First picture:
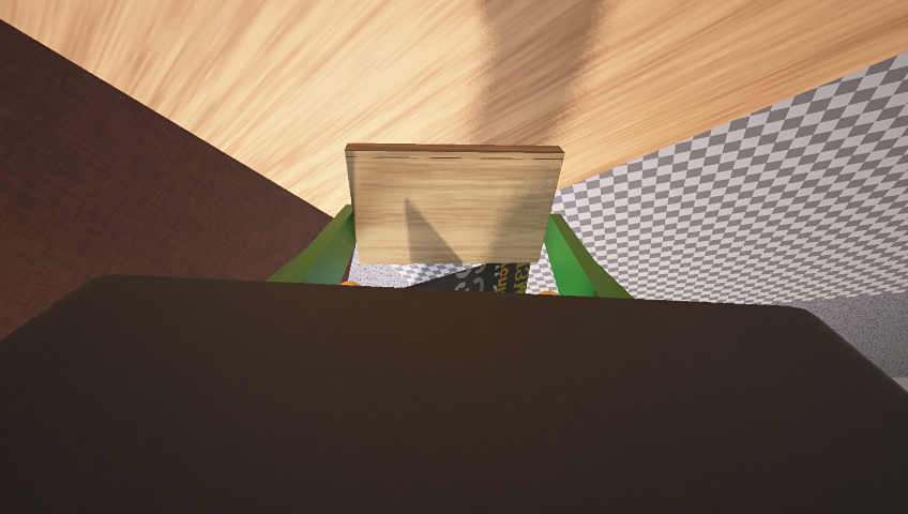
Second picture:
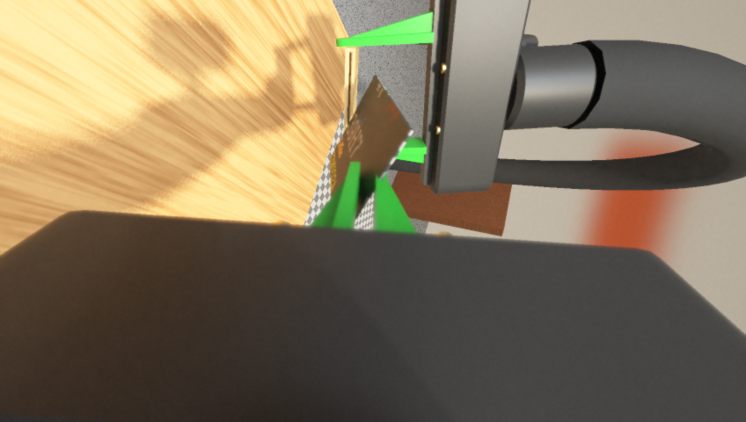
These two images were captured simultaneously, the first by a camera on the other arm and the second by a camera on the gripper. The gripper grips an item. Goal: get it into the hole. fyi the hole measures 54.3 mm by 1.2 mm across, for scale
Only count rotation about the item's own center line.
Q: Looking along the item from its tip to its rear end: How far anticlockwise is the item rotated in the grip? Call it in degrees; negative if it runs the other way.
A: 26.2
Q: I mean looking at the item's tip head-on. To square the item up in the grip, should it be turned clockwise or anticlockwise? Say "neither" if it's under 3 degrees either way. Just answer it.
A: clockwise
